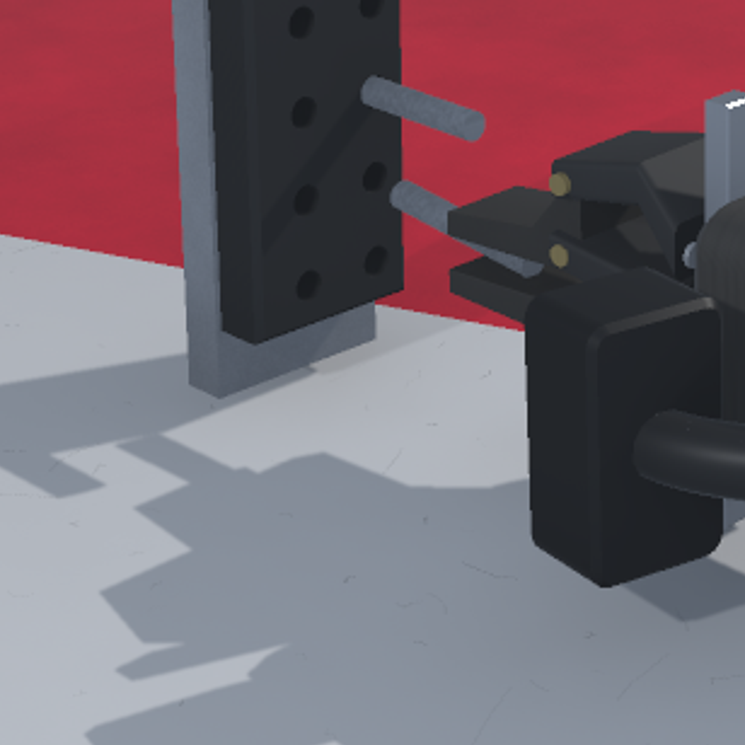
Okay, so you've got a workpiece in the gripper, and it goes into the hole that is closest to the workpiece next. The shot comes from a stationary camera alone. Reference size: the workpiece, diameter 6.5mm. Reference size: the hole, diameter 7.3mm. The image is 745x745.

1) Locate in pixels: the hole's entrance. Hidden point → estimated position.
(375, 177)
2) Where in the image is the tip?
(401, 194)
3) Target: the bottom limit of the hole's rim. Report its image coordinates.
(369, 192)
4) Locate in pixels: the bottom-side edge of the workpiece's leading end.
(395, 207)
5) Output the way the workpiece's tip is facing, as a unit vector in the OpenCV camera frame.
[-0.64, -0.38, 0.67]
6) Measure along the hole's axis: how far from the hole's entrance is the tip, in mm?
12 mm
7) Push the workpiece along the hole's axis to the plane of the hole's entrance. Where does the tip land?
(365, 180)
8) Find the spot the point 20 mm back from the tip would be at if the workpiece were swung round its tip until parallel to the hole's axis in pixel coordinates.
(465, 218)
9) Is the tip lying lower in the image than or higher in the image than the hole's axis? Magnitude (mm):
1 mm lower
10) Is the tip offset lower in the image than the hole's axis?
yes
